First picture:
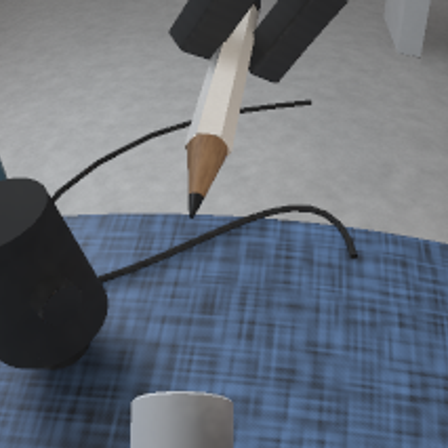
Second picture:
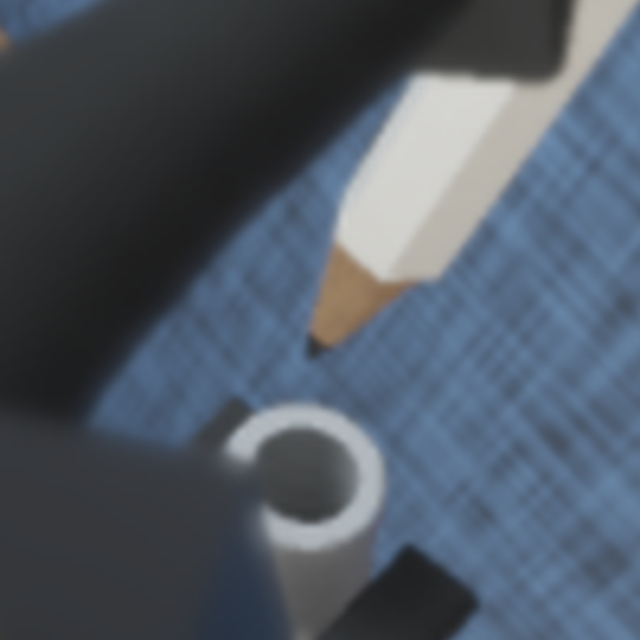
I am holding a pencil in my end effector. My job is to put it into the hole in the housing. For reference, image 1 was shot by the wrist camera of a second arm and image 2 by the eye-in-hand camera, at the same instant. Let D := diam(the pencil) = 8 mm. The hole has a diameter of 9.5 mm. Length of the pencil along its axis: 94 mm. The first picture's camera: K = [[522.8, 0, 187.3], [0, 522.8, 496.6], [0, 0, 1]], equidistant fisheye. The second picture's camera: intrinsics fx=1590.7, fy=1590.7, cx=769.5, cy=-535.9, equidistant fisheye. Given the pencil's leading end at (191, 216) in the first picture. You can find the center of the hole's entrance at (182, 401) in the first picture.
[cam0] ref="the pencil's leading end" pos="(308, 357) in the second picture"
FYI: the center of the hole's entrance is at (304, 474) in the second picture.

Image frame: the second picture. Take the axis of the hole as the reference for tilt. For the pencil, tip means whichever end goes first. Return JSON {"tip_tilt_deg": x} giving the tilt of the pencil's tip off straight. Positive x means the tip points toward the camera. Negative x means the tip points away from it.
{"tip_tilt_deg": 5}

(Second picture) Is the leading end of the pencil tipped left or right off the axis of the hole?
Left

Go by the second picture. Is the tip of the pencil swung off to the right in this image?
No.

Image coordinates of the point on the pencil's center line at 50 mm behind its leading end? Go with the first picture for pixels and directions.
(228, 66)

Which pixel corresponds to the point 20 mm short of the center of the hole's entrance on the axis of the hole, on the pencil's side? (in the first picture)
(183, 269)

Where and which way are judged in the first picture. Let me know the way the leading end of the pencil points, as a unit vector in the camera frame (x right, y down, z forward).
[-0.16, 0.95, -0.25]

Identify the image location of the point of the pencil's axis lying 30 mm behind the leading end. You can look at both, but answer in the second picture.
(468, 120)

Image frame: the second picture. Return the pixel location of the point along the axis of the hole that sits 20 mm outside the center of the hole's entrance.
(311, 379)

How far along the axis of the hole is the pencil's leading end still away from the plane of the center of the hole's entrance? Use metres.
0.028 m

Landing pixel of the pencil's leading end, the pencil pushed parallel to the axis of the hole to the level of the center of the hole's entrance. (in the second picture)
(299, 495)

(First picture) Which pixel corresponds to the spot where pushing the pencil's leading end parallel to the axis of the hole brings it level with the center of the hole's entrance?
(190, 399)
